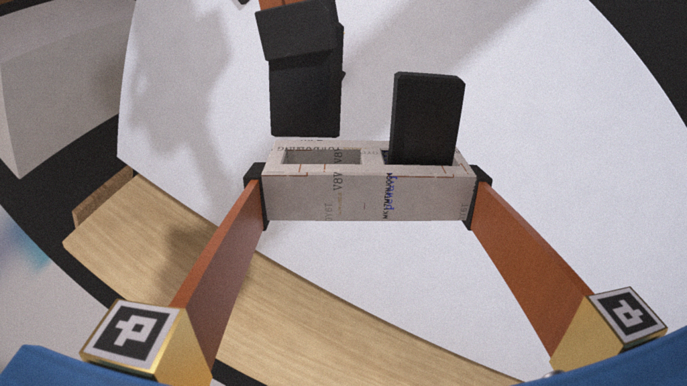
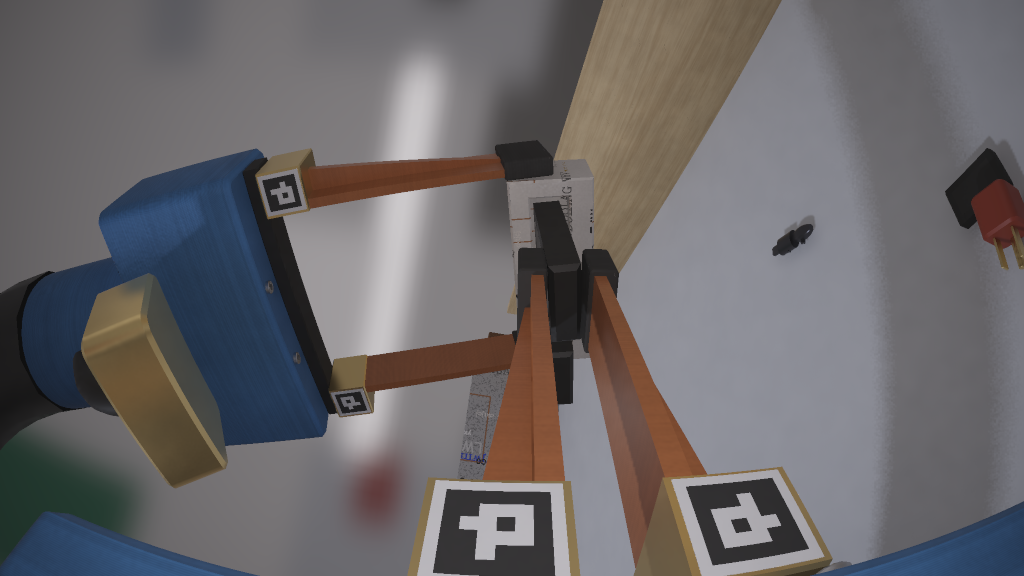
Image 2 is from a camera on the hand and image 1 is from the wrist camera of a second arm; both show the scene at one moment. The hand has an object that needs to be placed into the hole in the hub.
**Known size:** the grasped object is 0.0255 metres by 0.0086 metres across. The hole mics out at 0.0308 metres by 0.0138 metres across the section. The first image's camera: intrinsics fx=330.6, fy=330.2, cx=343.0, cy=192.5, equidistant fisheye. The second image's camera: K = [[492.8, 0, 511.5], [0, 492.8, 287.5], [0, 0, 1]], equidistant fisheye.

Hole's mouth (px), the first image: (322, 155)
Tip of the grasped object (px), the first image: (306, 134)
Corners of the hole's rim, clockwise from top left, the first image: (287, 147), (360, 148), (362, 163), (282, 163)
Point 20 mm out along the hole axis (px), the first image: (322, 107)
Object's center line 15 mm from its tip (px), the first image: (306, 96)
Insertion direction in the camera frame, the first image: [-0.01, 0.84, 0.54]
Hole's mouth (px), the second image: (551, 237)
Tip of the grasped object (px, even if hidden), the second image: (547, 234)
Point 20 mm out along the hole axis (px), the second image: (556, 264)
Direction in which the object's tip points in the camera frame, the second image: [-0.06, -0.56, 0.83]
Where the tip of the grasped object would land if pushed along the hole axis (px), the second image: (545, 222)
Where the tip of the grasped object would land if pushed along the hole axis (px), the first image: (306, 157)

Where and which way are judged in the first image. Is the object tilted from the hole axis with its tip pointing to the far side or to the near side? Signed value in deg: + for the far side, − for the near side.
-3

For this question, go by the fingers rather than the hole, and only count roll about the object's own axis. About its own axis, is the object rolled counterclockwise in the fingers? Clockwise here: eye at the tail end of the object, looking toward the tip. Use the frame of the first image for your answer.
Yes

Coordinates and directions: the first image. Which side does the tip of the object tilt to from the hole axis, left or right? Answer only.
Left

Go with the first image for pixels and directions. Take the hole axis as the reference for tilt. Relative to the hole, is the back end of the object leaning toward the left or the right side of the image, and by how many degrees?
Toward the right side, 2 degrees

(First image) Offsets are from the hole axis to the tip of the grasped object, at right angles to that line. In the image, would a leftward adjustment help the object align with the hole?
No

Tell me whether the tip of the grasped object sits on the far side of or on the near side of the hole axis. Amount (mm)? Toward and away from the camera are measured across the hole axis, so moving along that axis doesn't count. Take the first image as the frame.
Near side, 1.4 mm

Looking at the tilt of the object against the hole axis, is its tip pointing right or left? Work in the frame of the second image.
Left

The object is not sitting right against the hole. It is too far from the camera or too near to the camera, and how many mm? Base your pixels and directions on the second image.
Too near to the camera, by 6.4 mm.
